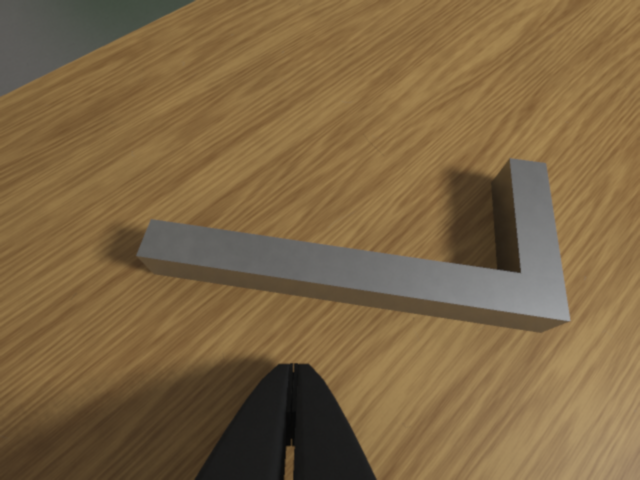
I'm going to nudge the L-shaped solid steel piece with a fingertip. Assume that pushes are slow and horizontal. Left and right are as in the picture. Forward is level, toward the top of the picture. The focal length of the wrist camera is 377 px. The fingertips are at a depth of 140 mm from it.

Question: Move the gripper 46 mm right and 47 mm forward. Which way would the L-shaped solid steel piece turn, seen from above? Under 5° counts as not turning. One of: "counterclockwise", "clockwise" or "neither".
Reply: neither
